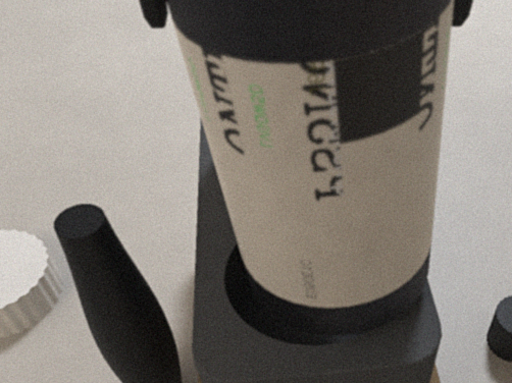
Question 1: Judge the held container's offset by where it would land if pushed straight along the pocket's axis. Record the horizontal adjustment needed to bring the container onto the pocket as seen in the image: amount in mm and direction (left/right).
6 mm left
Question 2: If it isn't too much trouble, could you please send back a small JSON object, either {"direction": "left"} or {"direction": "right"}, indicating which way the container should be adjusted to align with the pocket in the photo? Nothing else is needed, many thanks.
{"direction": "left"}
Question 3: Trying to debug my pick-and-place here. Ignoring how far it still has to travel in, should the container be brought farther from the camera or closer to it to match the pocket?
Farther
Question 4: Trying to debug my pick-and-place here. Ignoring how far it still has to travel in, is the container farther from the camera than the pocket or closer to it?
Closer
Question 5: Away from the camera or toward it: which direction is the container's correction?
Away from the camera.
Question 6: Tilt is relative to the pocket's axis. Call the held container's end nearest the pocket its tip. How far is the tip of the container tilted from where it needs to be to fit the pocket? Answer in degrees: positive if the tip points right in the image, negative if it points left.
+4°
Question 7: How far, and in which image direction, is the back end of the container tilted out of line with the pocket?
4° to the left
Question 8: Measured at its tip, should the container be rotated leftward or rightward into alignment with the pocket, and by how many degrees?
Leftward, 4°
